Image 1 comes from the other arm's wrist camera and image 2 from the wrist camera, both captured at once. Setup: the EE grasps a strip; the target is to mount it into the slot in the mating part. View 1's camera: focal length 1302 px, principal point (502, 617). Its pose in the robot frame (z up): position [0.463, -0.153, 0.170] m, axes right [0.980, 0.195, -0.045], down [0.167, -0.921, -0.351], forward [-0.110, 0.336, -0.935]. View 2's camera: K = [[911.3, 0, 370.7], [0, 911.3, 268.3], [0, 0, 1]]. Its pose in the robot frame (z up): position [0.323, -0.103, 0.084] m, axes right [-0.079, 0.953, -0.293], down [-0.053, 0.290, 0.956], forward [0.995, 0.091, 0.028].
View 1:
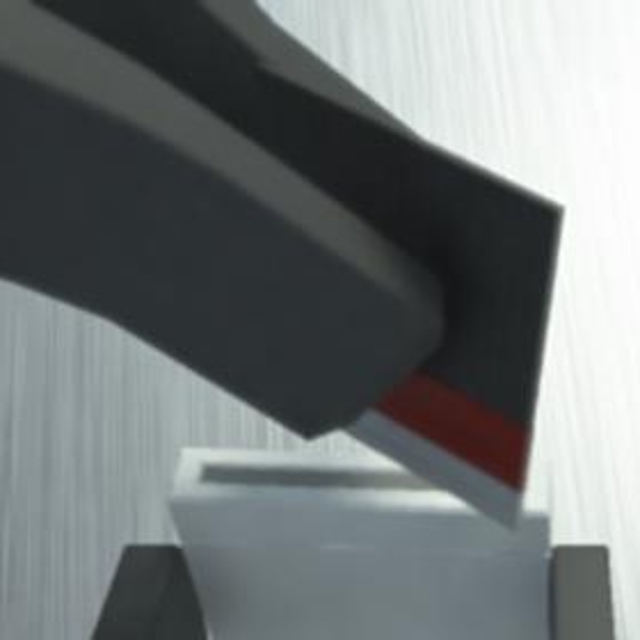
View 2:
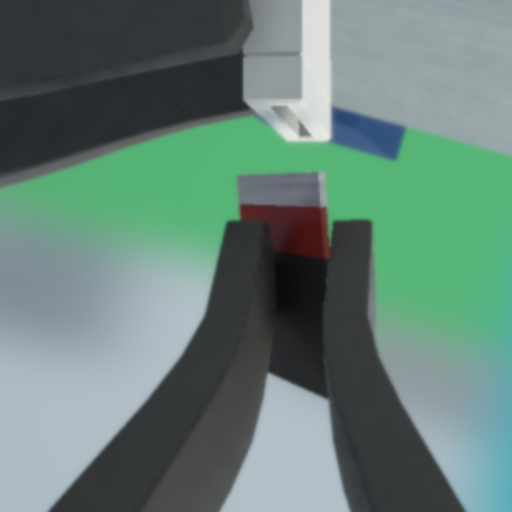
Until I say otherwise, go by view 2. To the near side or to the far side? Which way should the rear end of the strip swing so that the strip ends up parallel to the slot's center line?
near side
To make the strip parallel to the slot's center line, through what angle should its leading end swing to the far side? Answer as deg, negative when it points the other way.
+6
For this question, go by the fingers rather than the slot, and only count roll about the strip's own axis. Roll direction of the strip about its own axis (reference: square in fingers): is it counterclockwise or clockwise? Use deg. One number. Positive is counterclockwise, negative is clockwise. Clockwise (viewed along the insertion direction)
-32
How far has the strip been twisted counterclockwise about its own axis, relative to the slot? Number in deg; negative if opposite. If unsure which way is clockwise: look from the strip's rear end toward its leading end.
-32
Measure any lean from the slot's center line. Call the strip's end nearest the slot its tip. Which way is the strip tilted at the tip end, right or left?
Left
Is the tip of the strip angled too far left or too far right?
Too far left
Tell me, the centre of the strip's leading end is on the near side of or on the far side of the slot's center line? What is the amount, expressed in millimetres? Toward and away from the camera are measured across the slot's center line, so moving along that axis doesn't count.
far side, 3 mm
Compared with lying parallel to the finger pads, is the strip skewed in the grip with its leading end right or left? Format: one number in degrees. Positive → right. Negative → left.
-3
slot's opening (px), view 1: (360, 477)
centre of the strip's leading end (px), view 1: (382, 451)
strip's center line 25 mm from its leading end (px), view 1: (391, 161)
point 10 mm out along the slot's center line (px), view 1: (346, 387)
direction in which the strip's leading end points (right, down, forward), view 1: [-0.09, 0.65, 0.75]
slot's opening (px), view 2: (292, 124)
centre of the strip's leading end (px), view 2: (276, 173)
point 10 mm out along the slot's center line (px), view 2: (293, 205)
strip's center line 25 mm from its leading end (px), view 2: (291, 365)
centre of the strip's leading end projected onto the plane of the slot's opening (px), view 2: (275, 128)
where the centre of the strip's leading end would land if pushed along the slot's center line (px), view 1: (389, 501)
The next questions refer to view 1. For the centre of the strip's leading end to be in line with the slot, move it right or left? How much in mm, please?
left, 2 mm
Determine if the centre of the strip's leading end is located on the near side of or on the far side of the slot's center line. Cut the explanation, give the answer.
near side
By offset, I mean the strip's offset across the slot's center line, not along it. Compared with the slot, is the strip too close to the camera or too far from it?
Too close
